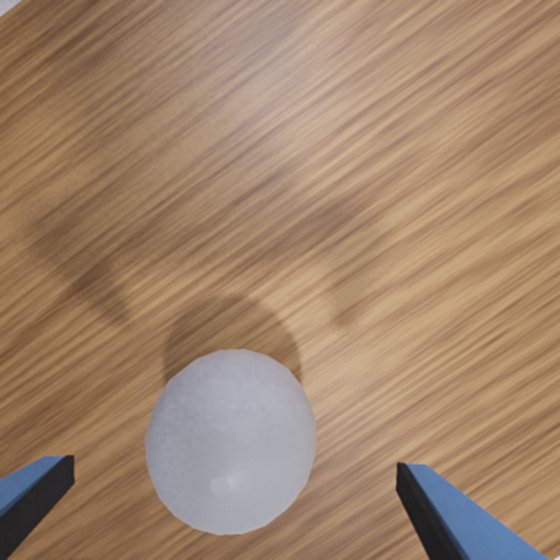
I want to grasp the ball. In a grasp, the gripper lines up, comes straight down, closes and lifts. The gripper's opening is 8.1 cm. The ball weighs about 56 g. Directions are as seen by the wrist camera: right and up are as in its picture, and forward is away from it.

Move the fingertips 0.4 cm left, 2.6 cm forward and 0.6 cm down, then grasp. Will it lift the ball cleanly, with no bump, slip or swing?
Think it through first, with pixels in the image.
Open fingertips: (107, 444) and (357, 450)
Their height above the table: 3.4 cm
Way in: clear.
The fingers overlap it by 2.2 cm from their tips.
Width at the pads: 5.3 cm
Once gripped, the pads press on it about 10° from head-on.
Weight: about 56 g
Center of mass: (233, 433), 0.2 cm horizontally from the middle of where it's gripped
The pads can hold that.
Answer: Yes.
